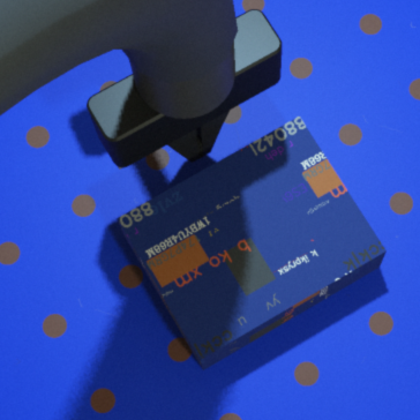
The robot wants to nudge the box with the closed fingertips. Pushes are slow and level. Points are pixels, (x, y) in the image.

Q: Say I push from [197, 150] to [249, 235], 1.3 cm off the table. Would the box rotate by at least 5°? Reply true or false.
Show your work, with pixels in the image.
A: In the image, it goes mostly down.
The center of mass is at [251, 243].
The push's line passes through the center of mass.
Pushing down, through the center of mass, slides it with almost no turn.
Answer: false
